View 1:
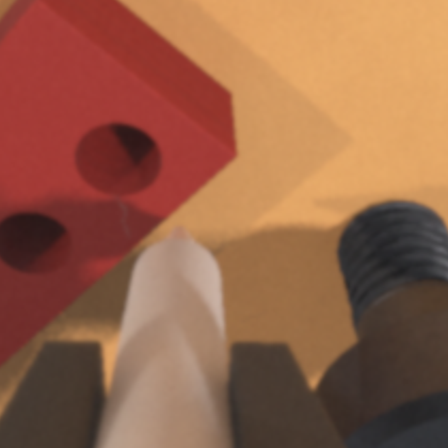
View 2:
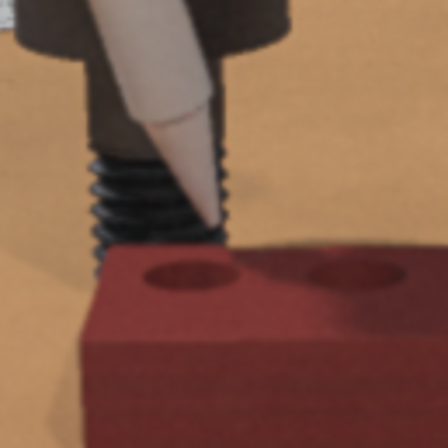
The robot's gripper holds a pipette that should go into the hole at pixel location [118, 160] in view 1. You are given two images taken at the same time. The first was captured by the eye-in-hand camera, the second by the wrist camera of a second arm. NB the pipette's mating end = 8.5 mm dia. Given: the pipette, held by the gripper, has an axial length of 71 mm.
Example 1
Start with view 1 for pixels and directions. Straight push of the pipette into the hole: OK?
No. Tilt the pipette's back end 2° to the right and 20° away from the viewer, pivoting on its tip. Move the pipette 9 mm to the left and 9 mm toward the viewer. Then push it straight in.
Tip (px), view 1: (179, 231)
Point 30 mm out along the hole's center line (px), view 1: (98, 318)
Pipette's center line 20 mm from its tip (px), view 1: (176, 286)
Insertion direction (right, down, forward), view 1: [0.01, -0.58, 0.81]
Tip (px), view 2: (213, 221)
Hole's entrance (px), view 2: (191, 275)
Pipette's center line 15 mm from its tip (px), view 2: (178, 120)
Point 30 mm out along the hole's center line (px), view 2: (183, 32)
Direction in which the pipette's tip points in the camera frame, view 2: [0.28, 0.81, 0.51]
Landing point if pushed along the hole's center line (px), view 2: (214, 242)
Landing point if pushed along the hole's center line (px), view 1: (180, 219)
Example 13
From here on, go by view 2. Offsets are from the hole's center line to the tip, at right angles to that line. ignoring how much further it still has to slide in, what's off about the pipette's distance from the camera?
it's too far
